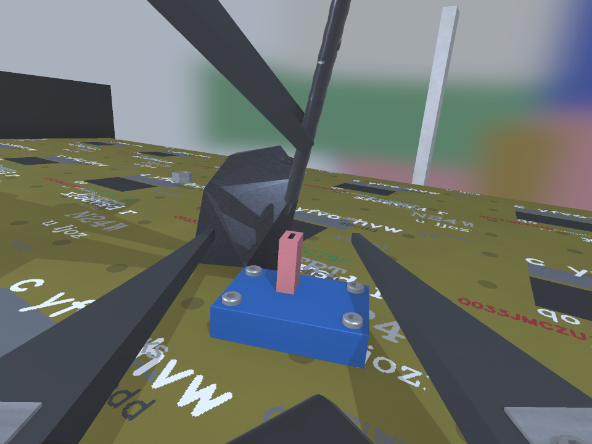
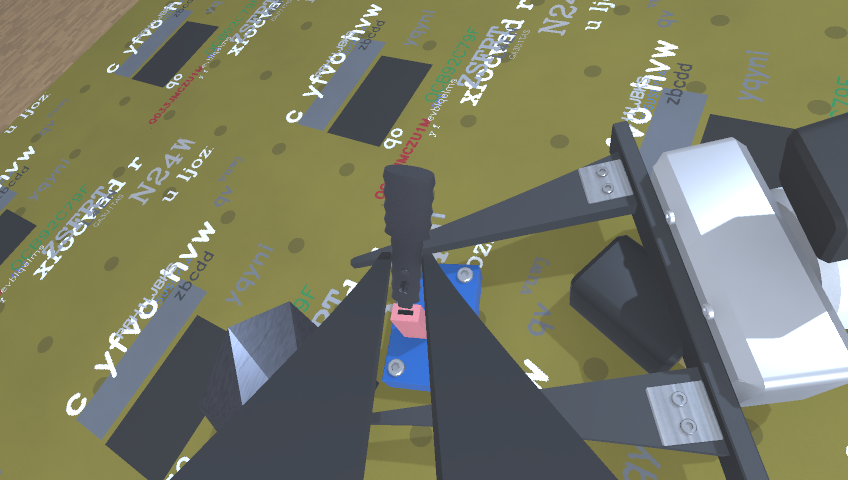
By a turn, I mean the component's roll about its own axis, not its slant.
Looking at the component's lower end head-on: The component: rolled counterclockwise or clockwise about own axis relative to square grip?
Counterclockwise

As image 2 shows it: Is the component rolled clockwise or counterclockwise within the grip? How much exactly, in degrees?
10° clockwise
